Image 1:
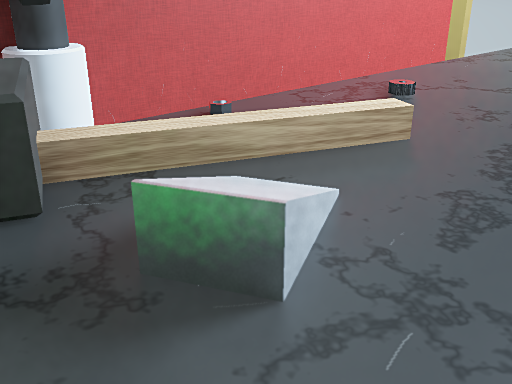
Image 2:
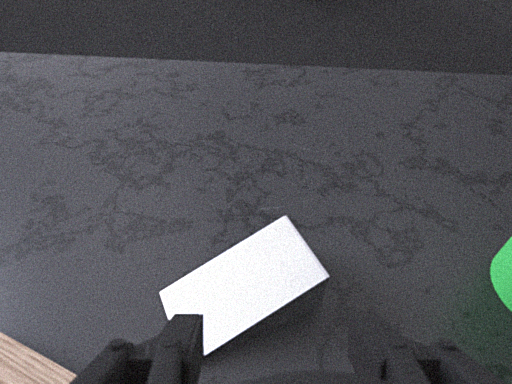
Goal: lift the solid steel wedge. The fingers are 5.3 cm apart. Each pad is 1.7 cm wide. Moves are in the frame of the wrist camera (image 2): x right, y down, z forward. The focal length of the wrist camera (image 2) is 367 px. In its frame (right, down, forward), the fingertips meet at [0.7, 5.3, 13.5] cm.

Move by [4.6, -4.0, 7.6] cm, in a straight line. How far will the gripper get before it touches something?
All the way

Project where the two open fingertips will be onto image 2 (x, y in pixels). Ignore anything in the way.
[303, 213] and [394, 214]

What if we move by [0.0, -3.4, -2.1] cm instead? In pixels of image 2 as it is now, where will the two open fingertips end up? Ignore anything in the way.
[195, 251] and [364, 252]

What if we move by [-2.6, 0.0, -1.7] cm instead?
[114, 355] and [279, 356]

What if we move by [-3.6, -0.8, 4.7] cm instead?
[144, 281] and [251, 282]
